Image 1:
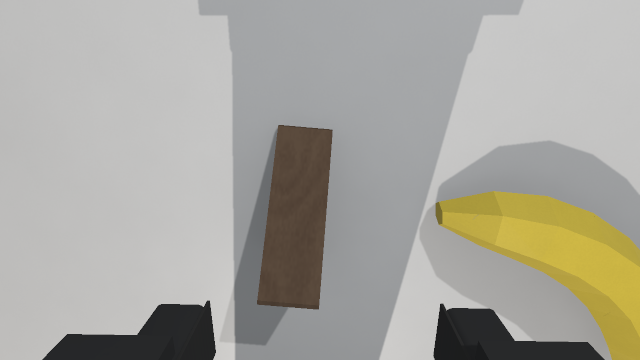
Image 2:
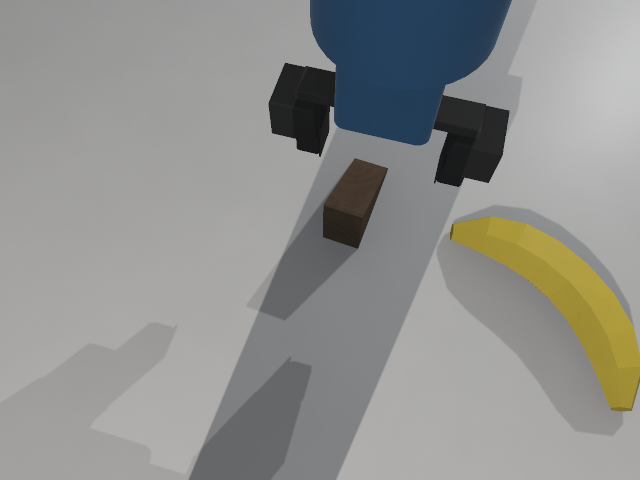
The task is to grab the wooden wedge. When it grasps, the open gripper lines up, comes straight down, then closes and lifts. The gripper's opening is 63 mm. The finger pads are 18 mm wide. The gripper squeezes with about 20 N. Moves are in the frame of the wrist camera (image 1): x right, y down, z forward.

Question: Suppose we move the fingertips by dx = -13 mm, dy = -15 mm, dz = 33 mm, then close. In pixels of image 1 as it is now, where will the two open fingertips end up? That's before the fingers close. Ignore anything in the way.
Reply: [207, 249] and [371, 250]

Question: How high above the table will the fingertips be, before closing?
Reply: 40 mm

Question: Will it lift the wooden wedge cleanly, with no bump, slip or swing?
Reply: No

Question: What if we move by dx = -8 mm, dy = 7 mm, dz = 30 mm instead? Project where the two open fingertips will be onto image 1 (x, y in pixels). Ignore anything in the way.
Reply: [216, 308] and [385, 311]

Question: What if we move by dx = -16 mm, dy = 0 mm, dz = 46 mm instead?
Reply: [210, 278] and [360, 280]
